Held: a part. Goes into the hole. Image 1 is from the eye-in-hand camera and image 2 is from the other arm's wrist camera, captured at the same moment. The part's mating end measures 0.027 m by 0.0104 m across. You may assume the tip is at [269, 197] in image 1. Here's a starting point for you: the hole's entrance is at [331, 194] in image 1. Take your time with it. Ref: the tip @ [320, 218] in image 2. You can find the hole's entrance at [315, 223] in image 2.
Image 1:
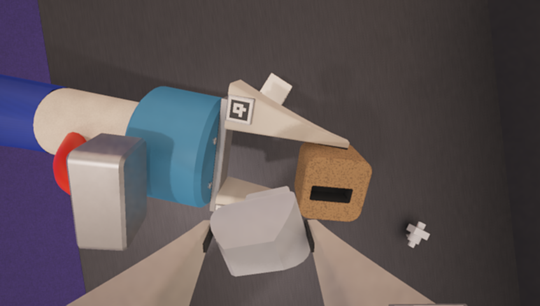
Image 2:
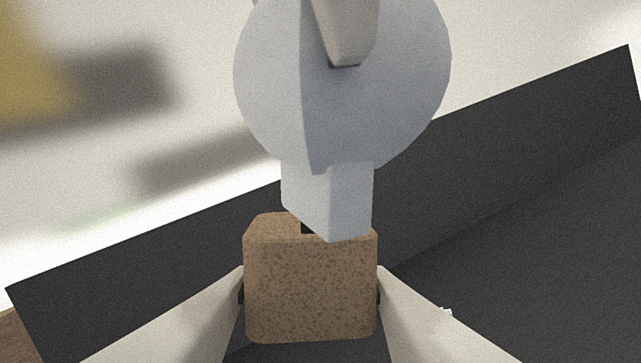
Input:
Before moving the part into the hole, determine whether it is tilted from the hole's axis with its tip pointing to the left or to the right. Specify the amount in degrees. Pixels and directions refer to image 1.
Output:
right, 8°

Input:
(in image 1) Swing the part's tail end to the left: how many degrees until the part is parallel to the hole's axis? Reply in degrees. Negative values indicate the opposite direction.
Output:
-8

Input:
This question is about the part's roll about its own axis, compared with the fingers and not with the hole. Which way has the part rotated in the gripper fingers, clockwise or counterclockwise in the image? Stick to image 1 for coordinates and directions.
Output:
Counterclockwise
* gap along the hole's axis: 11.8 mm
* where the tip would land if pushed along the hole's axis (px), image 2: [320, 265]
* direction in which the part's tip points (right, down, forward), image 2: [-0.01, 0.97, 0.24]

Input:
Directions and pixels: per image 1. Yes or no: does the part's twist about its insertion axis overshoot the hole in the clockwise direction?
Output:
No

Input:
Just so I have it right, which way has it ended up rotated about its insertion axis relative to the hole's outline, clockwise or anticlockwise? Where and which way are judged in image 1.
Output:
Anticlockwise

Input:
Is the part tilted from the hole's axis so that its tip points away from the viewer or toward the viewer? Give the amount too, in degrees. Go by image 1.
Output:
away, 3°

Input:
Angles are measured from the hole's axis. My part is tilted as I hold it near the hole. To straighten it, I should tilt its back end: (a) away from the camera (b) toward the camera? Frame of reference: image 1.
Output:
a
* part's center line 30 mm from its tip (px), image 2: [321, 87]
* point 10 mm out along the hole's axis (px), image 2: [315, 197]

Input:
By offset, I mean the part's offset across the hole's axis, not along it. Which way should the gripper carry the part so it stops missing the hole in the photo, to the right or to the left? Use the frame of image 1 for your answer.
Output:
It should carry it to the right.
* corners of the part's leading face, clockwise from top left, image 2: [282, 205], [315, 200], [369, 234], [328, 243]
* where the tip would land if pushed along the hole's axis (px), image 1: [269, 187]
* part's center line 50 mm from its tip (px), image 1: [254, 257]
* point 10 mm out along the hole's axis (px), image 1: [334, 202]

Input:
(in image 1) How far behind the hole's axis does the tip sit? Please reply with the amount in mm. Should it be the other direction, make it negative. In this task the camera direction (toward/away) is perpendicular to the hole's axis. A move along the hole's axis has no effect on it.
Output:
-15.6

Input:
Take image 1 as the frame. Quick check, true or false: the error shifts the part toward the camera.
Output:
True
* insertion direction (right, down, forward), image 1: [-0.01, -0.36, 0.93]
